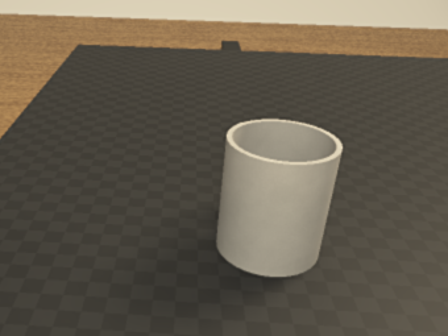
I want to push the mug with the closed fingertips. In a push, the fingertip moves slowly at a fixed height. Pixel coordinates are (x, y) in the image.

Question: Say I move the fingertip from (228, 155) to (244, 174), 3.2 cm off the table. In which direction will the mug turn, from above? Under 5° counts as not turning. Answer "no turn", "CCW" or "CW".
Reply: no turn
